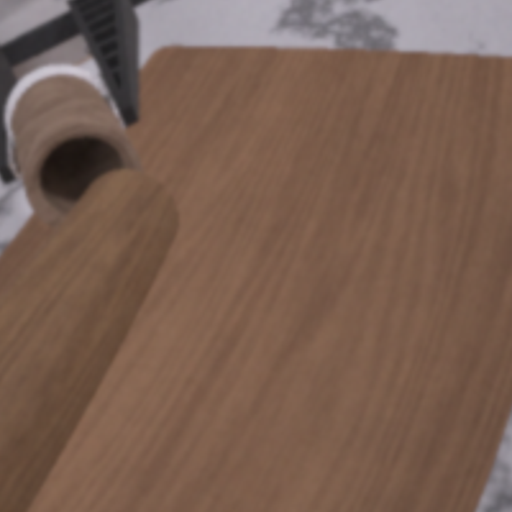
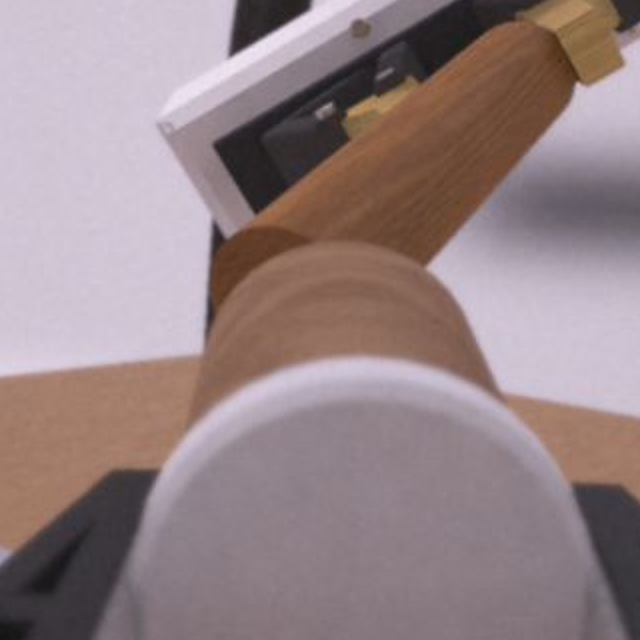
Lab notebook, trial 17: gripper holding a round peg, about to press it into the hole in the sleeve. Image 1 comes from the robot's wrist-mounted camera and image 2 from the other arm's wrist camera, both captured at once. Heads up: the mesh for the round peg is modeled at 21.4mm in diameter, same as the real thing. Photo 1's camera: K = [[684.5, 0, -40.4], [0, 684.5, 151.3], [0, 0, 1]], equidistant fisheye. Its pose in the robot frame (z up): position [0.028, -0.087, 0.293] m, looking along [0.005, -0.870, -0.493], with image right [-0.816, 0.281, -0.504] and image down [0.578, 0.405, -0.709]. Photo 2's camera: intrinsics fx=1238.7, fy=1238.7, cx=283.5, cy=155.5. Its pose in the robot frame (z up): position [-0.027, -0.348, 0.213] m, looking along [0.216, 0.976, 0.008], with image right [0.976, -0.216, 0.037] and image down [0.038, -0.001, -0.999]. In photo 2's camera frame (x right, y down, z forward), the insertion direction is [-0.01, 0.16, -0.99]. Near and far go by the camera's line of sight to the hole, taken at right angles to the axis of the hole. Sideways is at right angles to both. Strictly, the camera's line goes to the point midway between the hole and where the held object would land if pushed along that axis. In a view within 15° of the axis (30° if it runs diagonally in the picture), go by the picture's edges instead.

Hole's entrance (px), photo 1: (84,180)
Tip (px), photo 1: (130,215)
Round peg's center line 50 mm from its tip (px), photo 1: (35,361)
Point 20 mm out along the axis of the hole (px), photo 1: (99,219)
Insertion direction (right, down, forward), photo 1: [-0.01, -0.39, 0.92]
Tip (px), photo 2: (281,303)
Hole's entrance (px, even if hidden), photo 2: (340,376)
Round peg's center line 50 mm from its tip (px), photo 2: (426,165)
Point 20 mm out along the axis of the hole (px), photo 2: (335,320)
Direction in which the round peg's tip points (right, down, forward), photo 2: [-0.46, 0.34, -0.82]
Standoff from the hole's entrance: 25.2 mm
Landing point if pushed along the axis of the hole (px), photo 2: (278,370)
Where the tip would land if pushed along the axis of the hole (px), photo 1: (107,166)
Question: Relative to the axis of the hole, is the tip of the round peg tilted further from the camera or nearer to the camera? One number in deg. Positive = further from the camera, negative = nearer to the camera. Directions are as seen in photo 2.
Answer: +12
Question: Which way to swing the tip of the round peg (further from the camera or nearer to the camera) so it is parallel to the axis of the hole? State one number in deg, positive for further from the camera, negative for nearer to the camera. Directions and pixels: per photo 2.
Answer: -12
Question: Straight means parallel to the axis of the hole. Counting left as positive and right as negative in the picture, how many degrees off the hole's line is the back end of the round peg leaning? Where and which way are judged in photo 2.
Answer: -27°
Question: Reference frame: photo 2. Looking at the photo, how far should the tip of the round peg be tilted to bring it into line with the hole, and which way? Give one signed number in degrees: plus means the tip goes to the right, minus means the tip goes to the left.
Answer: 27°
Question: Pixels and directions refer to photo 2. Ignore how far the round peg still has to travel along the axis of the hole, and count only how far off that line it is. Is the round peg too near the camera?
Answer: Yes
